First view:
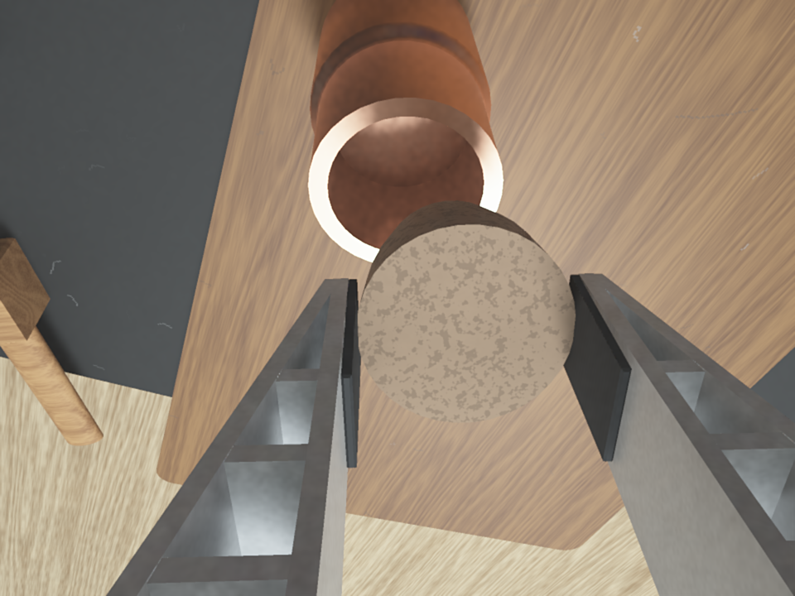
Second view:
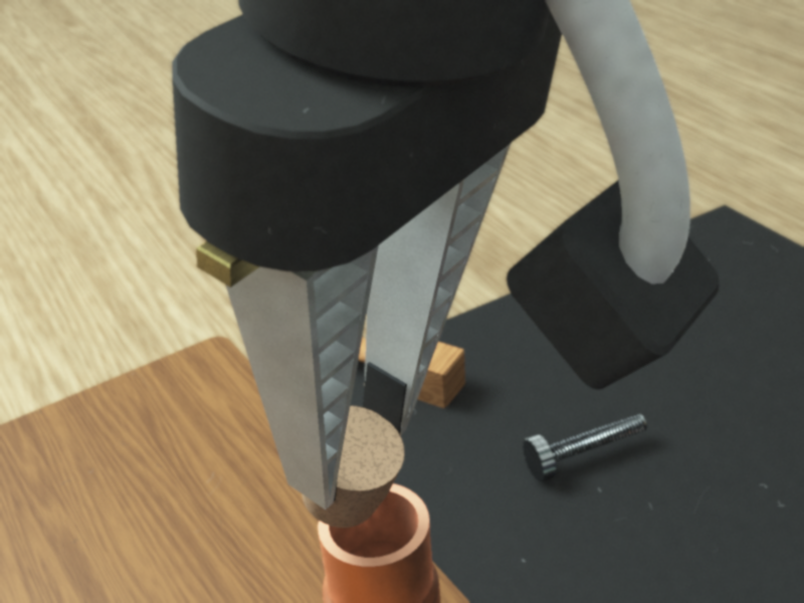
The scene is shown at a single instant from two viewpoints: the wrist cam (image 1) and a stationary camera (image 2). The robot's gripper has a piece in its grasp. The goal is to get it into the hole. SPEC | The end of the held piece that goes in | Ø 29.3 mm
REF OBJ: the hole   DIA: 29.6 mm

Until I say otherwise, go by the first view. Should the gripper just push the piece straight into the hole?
No. Swing the piece's tail end 18° away from the viewer, pivoting on its leading end. Shift the piece 6.6 mm to the left and 6.9 mm toward the viewer. Then slide it straight in.
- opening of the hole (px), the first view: x=405, y=190
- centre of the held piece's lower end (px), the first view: x=450, y=267
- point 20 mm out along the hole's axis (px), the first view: x=410, y=254
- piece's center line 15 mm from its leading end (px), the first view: x=458, y=301
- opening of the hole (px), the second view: x=373, y=522
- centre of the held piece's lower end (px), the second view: x=340, y=494
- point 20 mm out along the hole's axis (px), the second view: x=368, y=478
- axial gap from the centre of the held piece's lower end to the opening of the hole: 16.1 mm
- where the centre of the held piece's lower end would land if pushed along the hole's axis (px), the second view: x=345, y=529
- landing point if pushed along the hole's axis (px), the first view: x=443, y=216
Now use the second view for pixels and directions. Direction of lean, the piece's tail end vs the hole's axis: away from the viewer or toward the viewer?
toward
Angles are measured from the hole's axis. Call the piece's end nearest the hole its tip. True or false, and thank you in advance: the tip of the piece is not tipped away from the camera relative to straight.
False
